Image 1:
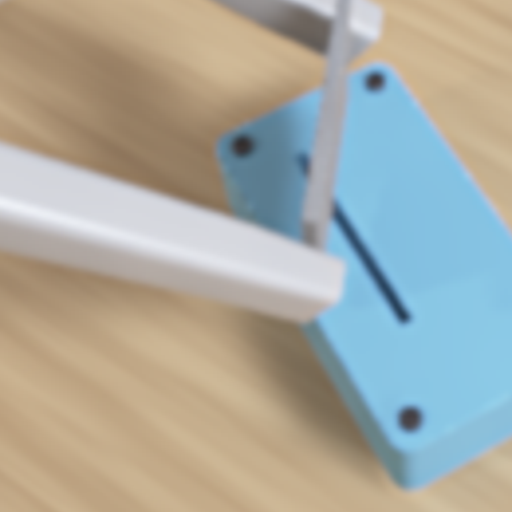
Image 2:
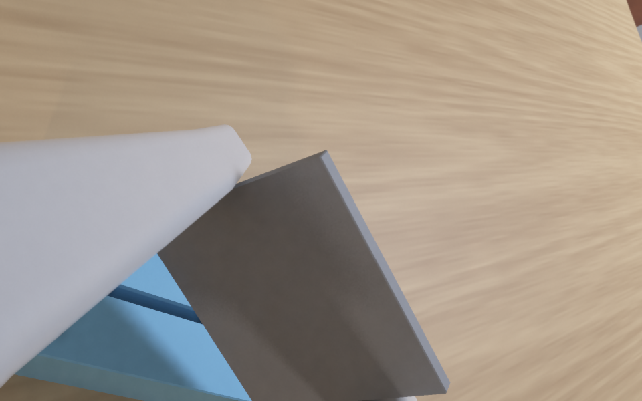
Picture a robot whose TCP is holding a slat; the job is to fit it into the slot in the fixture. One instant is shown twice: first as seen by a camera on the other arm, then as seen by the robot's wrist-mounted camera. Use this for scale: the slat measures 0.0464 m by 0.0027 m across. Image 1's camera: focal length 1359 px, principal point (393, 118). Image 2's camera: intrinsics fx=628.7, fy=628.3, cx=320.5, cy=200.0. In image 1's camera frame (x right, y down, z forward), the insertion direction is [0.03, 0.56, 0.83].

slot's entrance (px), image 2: (200, 316)
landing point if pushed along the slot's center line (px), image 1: (329, 224)
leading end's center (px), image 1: (326, 203)
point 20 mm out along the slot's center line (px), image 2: (257, 299)

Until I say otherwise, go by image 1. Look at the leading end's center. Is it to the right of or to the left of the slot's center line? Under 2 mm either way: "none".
left

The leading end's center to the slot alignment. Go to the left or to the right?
right
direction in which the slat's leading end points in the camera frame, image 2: [-0.78, 0.25, 0.57]

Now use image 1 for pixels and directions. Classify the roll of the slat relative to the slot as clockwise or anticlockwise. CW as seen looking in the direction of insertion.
clockwise
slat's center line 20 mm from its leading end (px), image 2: (276, 301)
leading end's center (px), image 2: (203, 317)
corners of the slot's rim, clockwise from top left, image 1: (292, 156), (305, 150), (414, 319), (401, 326)

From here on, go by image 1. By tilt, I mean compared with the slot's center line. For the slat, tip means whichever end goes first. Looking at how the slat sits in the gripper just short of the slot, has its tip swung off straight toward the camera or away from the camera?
Its tip has swung 7° away from the camera.
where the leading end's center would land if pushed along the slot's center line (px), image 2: (181, 324)
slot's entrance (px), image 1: (351, 234)
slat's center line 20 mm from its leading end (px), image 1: (327, 161)

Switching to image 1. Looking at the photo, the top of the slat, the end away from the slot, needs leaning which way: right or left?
left

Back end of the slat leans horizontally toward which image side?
Right

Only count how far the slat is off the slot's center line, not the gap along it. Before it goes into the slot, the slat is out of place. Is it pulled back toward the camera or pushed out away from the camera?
Pushed out

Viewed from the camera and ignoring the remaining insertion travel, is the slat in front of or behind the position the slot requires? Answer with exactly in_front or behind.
behind
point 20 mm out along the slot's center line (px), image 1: (345, 184)
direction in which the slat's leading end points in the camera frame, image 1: [-0.05, 0.46, 0.89]

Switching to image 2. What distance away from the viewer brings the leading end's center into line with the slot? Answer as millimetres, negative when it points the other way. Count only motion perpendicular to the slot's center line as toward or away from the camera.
5.2

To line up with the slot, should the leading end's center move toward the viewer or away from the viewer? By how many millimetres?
5.2 mm away

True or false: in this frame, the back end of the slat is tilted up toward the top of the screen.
False

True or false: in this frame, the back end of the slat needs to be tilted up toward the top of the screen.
True
